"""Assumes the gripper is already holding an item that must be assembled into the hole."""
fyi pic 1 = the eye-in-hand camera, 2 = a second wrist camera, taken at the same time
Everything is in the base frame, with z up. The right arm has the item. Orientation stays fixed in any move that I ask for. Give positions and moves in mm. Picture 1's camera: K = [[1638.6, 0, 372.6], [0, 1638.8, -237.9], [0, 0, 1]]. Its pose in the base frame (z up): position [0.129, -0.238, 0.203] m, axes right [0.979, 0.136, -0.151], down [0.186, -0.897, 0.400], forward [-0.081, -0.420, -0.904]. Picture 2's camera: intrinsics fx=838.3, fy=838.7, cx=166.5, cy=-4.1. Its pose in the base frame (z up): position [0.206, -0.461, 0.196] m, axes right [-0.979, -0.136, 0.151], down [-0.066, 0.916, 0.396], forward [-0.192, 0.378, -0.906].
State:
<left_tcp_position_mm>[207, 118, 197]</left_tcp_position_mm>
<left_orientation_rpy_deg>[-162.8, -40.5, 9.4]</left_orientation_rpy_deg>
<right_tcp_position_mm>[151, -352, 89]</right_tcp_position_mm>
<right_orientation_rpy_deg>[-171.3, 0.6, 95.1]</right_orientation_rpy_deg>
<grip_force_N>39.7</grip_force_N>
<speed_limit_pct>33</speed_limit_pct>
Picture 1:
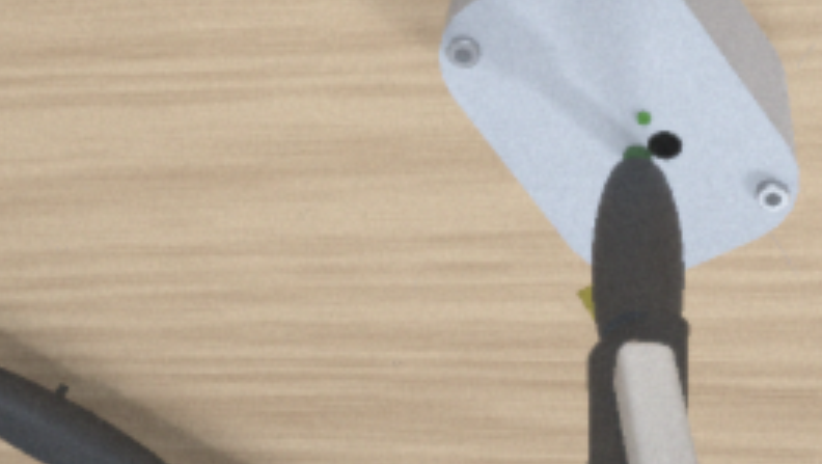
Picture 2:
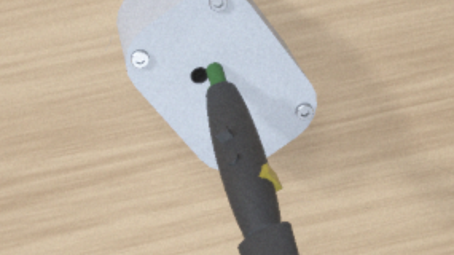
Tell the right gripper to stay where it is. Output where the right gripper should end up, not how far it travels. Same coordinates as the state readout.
[151, -352, 89]
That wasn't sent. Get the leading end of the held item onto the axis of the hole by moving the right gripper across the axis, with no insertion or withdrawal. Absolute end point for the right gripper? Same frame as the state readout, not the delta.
[154, -350, 89]
